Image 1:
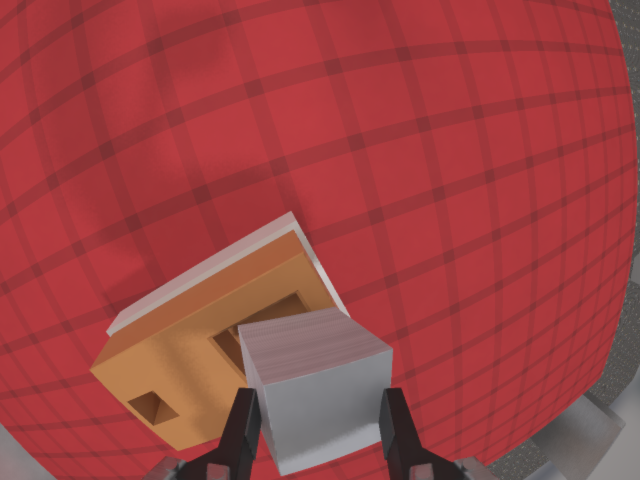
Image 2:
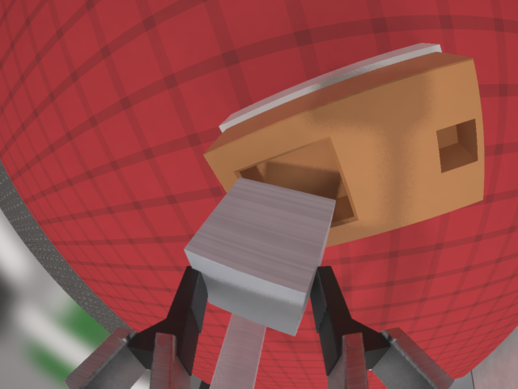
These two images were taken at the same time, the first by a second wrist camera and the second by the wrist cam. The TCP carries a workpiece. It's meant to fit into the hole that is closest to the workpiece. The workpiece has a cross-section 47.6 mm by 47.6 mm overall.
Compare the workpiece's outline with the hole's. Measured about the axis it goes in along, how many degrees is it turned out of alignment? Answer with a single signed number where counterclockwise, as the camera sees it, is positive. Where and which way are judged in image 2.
-27 degrees
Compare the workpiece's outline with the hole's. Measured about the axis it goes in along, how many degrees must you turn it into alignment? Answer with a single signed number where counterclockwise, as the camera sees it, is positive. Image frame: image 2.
+27 degrees
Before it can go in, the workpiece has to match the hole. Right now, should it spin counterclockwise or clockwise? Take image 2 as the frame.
counterclockwise
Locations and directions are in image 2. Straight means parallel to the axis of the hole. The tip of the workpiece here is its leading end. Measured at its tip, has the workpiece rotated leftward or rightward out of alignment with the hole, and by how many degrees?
Rightward, 12°
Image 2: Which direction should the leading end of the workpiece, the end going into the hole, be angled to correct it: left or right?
left
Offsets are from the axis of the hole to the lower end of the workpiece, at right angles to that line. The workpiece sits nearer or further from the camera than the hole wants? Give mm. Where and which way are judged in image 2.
Further, 7 mm.
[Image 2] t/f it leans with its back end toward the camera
false
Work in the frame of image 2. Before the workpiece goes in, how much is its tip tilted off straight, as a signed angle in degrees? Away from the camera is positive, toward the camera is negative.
-7°
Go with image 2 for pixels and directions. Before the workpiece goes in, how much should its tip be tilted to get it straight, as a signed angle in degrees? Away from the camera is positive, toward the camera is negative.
+7°
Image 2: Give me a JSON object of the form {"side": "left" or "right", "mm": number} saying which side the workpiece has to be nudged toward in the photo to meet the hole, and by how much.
{"side": "right", "mm": 6}
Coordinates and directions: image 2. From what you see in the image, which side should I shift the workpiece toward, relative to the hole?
The right
